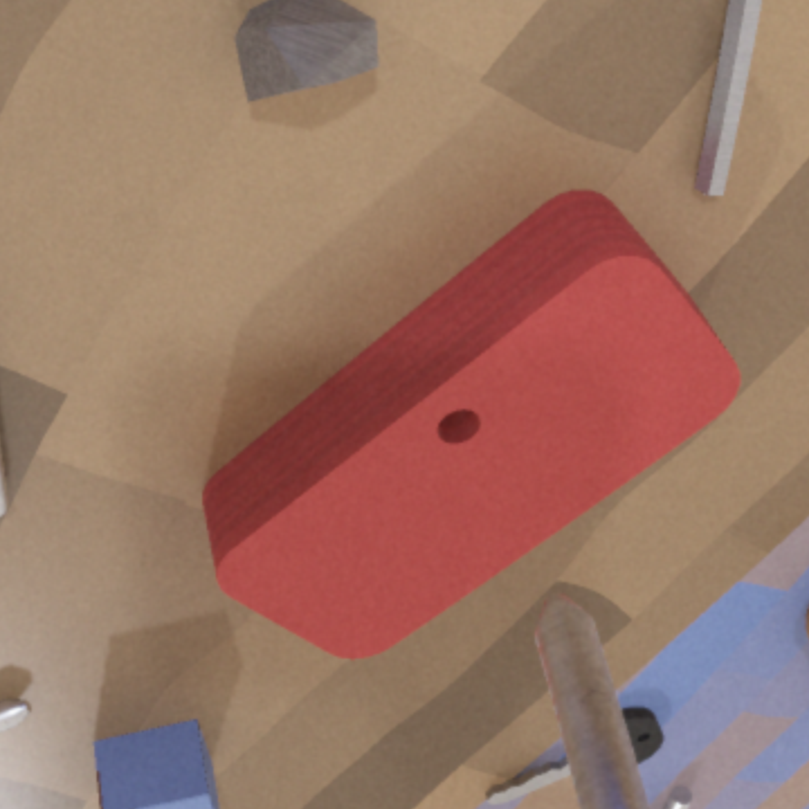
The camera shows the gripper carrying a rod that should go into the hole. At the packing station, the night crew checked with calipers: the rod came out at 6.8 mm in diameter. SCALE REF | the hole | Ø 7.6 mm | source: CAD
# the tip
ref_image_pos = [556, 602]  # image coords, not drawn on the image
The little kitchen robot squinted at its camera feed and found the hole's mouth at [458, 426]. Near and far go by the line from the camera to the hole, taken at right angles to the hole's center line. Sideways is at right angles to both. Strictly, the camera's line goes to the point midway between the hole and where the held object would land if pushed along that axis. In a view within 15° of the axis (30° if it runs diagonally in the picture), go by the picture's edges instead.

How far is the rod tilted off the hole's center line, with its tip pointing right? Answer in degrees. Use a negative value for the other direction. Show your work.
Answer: Tip at [556, 602]
20 mm back along its center line: [599, 751]
If it were straight, that would be at [613, 750]
The difference has a component of 14.1 px left
At about 9.75 px/mm, that's 14.1 / 9.75 = 1.4 mm
Its back end leans asin(1.4 / 20) = 4° that way, so its tip points right
=> 4
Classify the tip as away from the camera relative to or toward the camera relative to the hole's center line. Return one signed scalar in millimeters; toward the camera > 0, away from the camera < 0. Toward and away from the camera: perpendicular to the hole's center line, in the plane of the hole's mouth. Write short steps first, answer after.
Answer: Tip at [556, 602], hole at [458, 426]
Gap along the axis ≈ 66.7 mm
Pushed straight in, it lands at [408, 263]
Its miss has a component of 169.8 px toward the camera
Scale that way ≈ 4.77 px/mm
Offset = 169.8 / 4.77 = 35.6 mm
=> 35.6
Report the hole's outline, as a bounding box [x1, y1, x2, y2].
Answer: [437, 409, 480, 443]
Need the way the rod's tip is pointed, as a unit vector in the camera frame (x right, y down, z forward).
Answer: [-0.03, -0.75, 0.65]
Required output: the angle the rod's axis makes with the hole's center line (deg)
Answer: 5°
